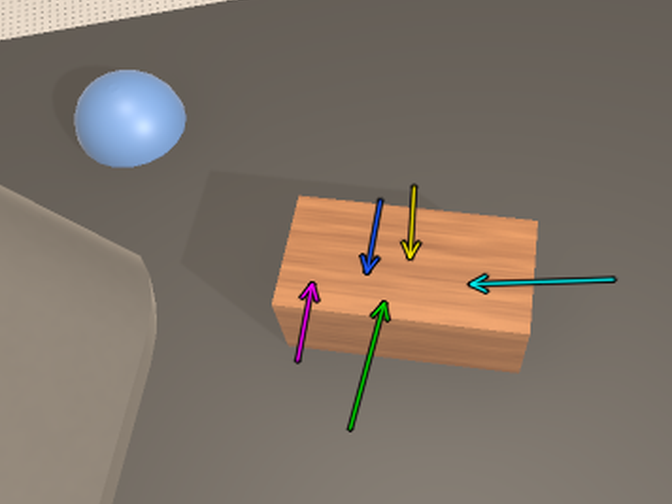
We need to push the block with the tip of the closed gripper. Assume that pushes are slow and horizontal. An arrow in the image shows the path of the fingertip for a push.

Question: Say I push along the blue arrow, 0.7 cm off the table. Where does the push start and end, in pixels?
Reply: From (380, 200) to (367, 271)

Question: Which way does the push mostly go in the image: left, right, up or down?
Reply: down

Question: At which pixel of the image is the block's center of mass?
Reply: (409, 285)

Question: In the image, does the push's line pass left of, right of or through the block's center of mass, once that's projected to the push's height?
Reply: Left of it

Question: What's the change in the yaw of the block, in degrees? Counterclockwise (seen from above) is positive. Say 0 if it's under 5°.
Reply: 23
